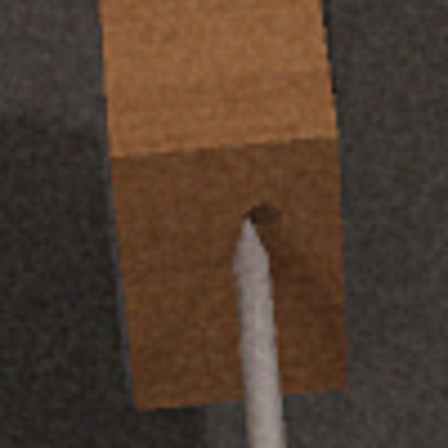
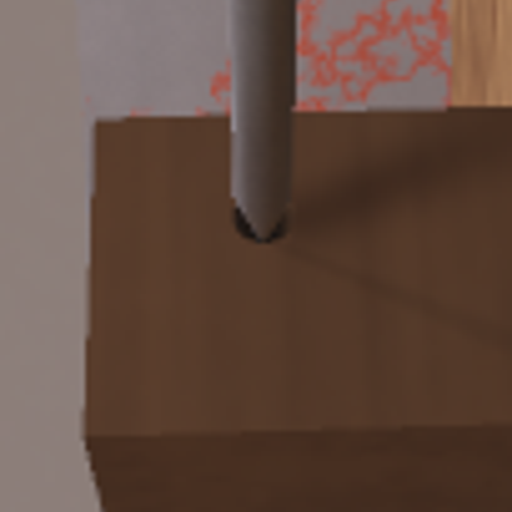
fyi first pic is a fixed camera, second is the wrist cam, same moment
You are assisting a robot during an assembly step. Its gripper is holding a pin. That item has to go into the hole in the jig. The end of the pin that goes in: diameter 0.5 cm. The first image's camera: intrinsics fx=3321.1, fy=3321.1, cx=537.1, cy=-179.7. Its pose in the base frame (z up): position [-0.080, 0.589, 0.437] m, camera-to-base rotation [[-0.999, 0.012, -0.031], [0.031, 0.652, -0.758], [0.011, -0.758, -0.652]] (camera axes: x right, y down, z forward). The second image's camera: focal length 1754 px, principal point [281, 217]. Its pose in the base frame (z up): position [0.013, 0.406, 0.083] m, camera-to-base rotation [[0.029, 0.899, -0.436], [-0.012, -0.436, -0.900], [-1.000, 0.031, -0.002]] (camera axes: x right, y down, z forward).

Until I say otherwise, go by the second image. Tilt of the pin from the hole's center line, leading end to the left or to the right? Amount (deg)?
1.2° left
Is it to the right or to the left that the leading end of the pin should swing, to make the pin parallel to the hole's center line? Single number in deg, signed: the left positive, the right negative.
-1.2
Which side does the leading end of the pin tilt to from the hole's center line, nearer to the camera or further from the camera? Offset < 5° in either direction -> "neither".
neither
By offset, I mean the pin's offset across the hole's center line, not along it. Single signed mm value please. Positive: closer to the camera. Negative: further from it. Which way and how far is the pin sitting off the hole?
2.4
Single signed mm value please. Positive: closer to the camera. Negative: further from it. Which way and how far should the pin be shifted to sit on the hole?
-2.4
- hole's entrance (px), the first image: [263, 217]
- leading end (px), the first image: [247, 219]
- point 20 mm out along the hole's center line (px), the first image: [275, 324]
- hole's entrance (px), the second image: [263, 216]
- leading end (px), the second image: [263, 238]
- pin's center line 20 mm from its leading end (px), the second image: [263, 105]
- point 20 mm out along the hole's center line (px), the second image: [257, 80]
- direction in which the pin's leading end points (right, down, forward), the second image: [-0.01, 0.52, 0.85]
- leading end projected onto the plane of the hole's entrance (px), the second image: [263, 239]
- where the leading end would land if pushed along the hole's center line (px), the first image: [247, 218]
